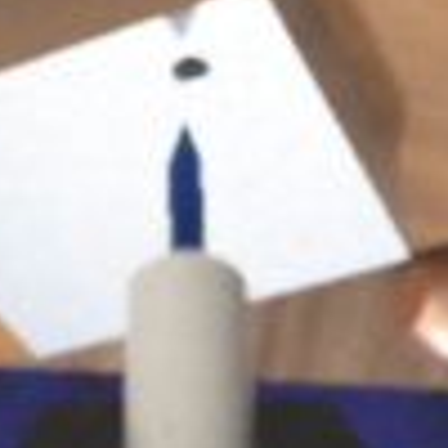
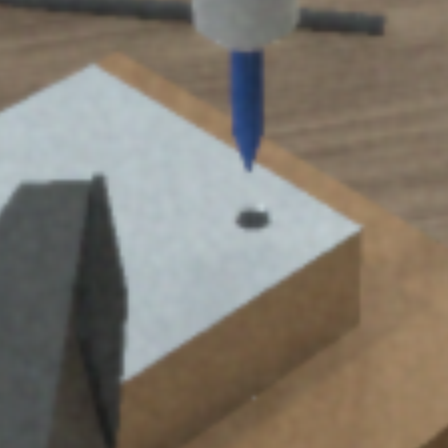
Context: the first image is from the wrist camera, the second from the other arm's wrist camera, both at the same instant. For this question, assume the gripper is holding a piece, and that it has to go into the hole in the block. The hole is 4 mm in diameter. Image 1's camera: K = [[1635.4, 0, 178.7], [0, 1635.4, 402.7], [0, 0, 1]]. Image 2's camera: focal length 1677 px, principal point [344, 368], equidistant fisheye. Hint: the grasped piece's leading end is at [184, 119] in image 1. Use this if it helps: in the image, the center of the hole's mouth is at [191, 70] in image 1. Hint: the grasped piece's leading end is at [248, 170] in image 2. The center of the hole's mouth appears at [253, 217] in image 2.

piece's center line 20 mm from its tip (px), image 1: [187, 284]
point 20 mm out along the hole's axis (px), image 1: [194, 228]
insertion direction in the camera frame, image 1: [-0.01, -0.85, 0.53]
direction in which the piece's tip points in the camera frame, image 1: [-0.01, -0.85, 0.53]
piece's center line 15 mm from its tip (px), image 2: [246, 61]
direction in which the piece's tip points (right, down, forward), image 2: [-0.02, 0.72, 0.69]
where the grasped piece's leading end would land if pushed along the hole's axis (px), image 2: [249, 214]
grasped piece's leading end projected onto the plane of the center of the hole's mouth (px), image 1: [184, 72]
